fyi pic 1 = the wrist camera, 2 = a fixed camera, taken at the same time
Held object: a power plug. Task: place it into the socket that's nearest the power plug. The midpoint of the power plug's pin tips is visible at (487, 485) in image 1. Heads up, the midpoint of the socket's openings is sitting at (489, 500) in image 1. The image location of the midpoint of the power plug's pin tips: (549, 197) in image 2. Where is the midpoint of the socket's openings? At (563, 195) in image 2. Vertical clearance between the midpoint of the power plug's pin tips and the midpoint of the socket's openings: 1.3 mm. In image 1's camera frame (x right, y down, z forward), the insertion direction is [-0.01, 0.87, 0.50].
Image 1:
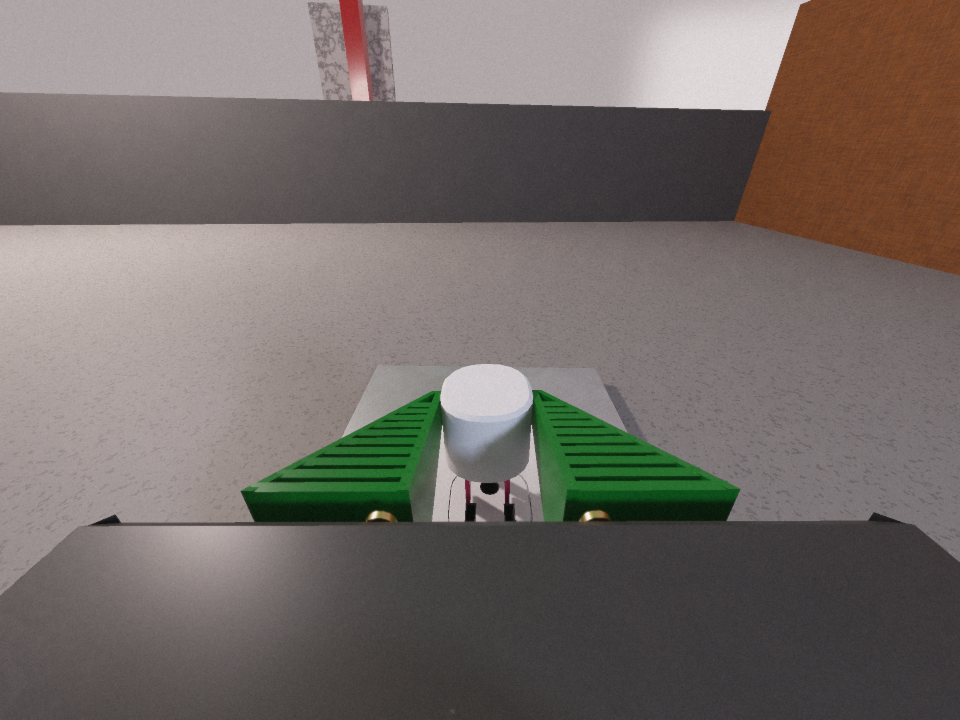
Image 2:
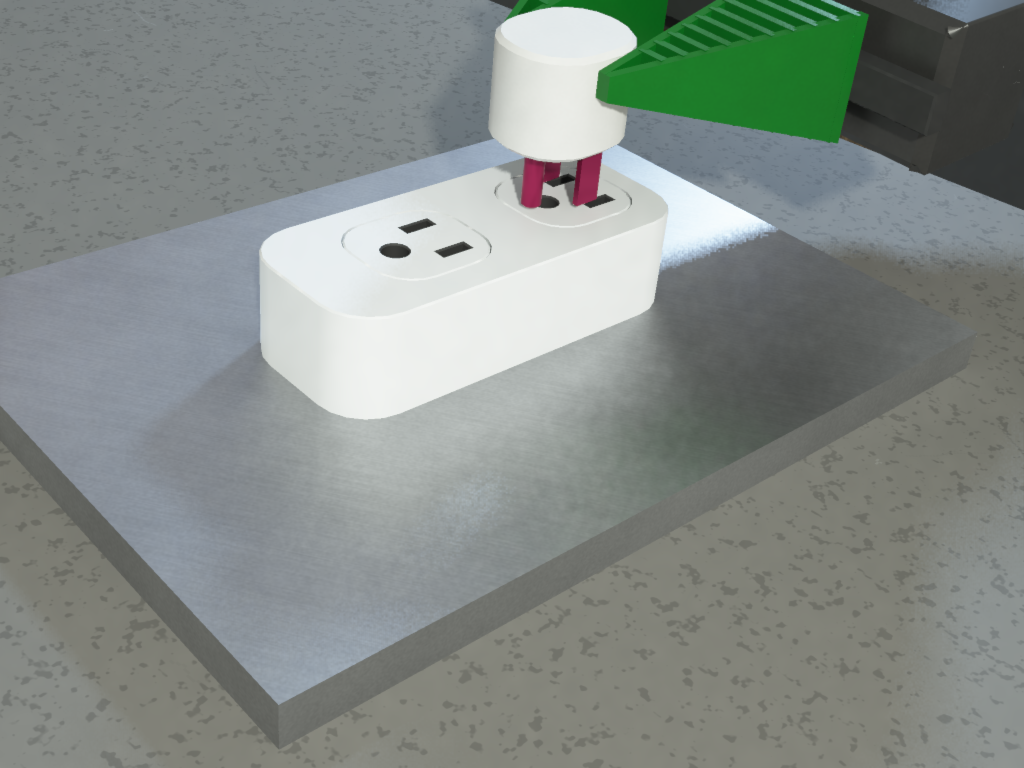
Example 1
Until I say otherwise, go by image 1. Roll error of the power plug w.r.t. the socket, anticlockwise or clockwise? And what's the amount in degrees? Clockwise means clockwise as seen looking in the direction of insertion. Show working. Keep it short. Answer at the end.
Across its lower end, its midline runs from (467, 485) to (507, 485)
Matched to the socket, that would run from (467, 485) to (507, 485)
So it's rolled about 0°
So: 0°
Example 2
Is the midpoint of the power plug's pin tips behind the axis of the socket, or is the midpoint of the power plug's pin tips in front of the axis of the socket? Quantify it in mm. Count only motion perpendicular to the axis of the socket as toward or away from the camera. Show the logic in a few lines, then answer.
Image 1: lower end at (487, 485), socket at (489, 500)
Image 2: lower end at (549, 197), socket at (563, 195)
Let g be the gap along the axis, d the offset away from image 1's camera, and s the offset to the right in image 1
s ≈ -1.0 mm
In image 1 it looks 5.0 mm out along the axis: 0.63 g + 0.78 d = 5.0
In image 2 it looks -0.8 mm out along the axis: 0.9 g - 0.3 d + 0.31 s = -0.8
Solving: g = 1.3 mm, d = 5.4 mm
So: 5.4 mm behind
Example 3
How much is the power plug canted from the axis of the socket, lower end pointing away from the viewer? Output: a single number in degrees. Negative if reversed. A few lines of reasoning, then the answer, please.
If it were straight, the power plug would be seen about 41° from end-on
It's seen about 43° from end-on
Its back end leans 43 - 41 = 2° away from the viewer, so its lower end points toward the viewer
So: -2
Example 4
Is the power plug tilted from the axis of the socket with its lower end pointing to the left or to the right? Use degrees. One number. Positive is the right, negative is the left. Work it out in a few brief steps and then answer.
Lower end at (487, 485)
30 mm back along its center line: (486, 415)
If it were straight, that would be at (489, 417)
The difference has a component of 2.9 px to the left
At about 3.25 px/mm, that's 2.9 / 3.25 = 0.9 mm
Its back end leans asin(0.9 / 30) = 2° that way, so its lower end points to the right
So: 2
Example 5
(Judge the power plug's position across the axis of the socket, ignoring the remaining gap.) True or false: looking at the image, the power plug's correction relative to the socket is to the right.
True
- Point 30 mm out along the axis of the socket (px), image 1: (492, 432)
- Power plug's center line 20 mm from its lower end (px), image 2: (557, 118)
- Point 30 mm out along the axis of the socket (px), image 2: (577, 74)
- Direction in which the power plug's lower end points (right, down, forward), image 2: [-0.08, 0.80, 0.59]
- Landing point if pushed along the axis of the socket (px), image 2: (548, 202)
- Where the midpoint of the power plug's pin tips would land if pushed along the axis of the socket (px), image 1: (487, 488)
